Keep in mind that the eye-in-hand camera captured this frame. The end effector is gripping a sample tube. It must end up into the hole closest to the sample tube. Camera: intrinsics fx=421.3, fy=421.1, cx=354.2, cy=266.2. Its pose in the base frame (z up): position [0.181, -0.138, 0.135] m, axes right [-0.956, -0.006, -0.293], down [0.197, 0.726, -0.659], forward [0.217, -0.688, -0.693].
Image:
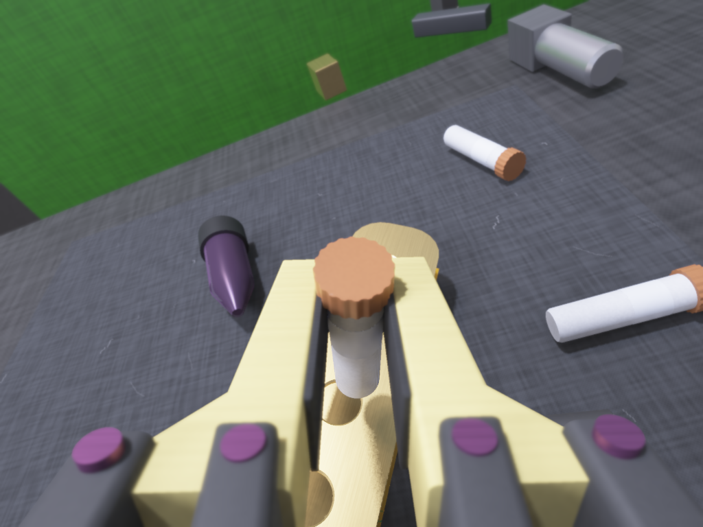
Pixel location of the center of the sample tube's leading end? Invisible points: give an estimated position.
[357, 378]

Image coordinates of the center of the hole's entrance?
[338, 401]

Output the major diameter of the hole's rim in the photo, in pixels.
45 px

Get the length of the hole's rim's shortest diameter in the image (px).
43 px

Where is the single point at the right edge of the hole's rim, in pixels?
[361, 399]

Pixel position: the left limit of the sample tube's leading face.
[337, 380]

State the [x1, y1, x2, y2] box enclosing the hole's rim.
[316, 380, 361, 424]

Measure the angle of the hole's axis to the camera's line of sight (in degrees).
21 degrees

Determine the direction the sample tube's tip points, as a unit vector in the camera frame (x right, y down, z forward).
[0.02, 0.62, 0.78]

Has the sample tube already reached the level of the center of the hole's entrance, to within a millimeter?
No

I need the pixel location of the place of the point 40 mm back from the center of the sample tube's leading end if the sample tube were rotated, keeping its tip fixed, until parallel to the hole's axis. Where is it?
[355, 289]

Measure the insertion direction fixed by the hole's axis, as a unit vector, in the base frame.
[0.28, -0.09, -0.96]

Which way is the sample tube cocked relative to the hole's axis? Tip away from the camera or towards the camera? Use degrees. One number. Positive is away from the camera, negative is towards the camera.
0

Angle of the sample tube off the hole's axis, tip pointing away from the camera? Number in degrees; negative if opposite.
0

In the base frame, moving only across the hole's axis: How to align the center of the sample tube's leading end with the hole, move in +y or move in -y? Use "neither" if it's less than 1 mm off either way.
neither

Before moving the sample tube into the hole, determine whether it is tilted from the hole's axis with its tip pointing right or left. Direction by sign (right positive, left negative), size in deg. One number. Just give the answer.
0

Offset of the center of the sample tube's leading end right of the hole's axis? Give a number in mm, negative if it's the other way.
5.6

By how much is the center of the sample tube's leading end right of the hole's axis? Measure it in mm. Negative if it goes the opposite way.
5.6

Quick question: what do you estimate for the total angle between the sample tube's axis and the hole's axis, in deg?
0 degrees
